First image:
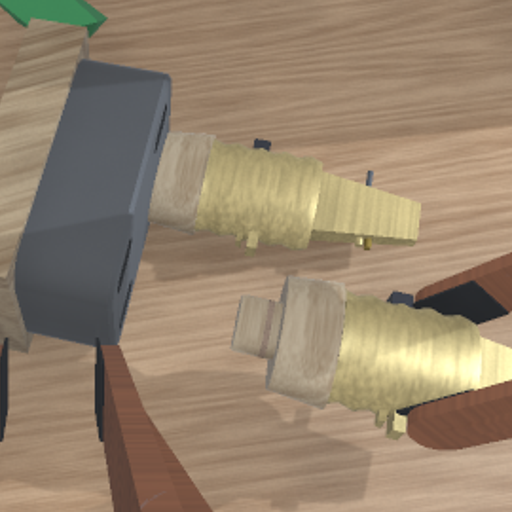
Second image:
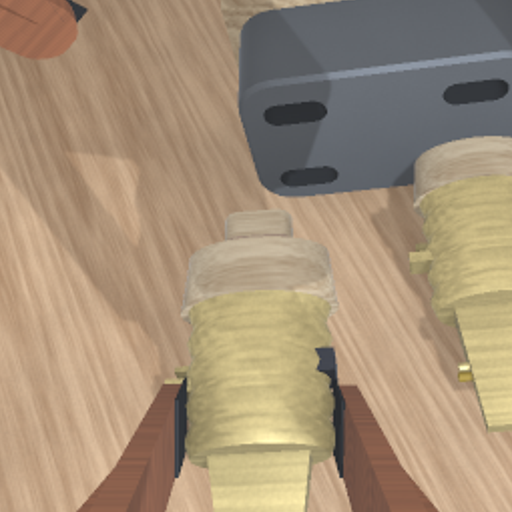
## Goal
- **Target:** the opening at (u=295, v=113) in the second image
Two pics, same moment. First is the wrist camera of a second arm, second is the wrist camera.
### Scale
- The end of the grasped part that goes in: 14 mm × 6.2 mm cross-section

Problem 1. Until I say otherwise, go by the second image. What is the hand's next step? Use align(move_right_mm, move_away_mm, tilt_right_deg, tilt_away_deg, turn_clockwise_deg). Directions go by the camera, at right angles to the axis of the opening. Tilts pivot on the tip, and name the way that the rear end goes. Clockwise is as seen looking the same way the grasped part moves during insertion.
align(8.0, -1.5, -1, -4, -3)

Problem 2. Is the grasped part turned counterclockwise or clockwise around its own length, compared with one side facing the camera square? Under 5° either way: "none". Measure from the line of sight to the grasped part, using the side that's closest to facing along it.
Counterclockwise

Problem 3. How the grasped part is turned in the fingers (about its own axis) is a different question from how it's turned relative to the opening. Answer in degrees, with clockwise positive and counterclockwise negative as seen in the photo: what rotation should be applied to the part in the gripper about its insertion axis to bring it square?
+8°

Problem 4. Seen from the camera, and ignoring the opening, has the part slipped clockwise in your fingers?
No
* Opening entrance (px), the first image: (124, 265)
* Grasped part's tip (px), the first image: (236, 321)
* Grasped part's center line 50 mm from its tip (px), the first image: (457, 374)
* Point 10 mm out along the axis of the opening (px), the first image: (166, 274)
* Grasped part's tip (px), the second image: (258, 218)
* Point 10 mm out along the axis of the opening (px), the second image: (295, 147)
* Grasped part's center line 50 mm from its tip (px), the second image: (260, 448)
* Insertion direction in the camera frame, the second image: [-0.02, -0.86, 0.52]
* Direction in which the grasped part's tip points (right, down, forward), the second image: [-0.03, -0.89, 0.46]
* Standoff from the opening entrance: 28.0 mm
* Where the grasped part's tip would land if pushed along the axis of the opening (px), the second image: (259, 118)
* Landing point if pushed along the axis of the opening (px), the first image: (116, 296)

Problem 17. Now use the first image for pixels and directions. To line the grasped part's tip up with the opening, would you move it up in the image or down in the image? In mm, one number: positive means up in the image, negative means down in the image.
+7.4

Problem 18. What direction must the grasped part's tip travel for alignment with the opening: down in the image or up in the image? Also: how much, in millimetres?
Up, 7.4 mm
